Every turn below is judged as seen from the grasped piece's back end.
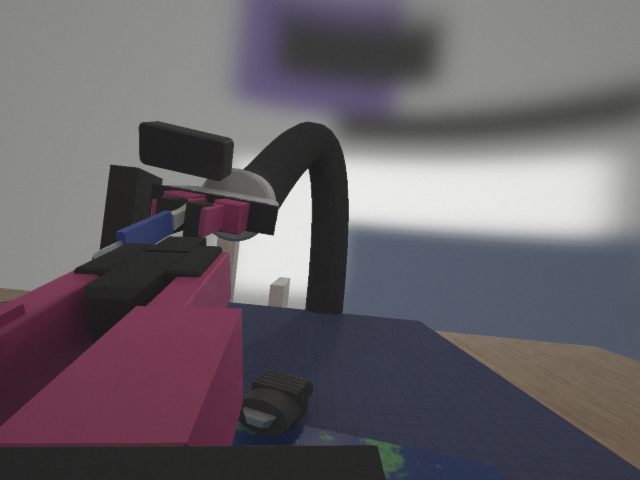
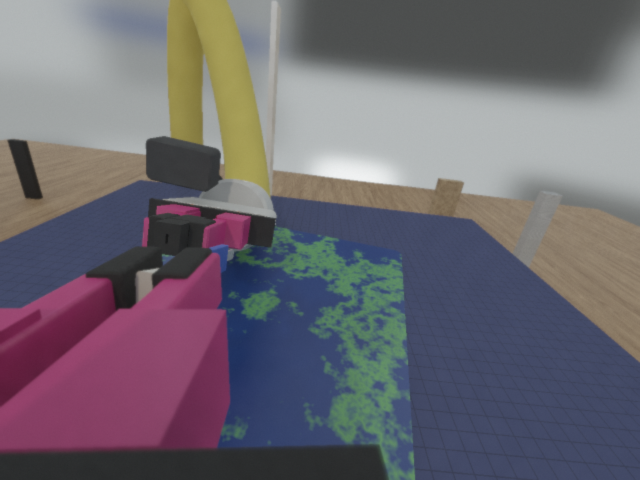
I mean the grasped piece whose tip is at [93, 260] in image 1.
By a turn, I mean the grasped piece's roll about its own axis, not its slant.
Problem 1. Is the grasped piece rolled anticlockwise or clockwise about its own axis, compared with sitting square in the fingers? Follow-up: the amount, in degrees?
6° clockwise
